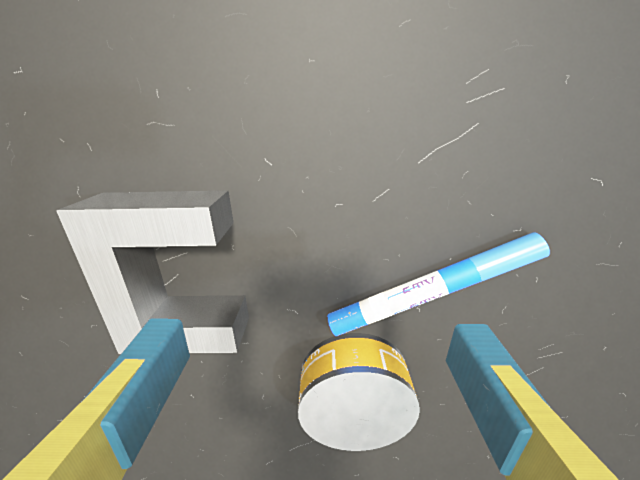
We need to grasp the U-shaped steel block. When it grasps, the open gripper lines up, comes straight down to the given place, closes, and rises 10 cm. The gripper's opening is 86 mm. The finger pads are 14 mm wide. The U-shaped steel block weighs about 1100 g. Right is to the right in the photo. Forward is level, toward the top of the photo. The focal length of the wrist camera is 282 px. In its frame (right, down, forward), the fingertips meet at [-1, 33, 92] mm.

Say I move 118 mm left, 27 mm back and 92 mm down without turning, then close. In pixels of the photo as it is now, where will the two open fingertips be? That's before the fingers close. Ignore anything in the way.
[78, 267] and [207, 269]

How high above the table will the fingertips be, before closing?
2 mm

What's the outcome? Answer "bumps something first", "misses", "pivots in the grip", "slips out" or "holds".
holds
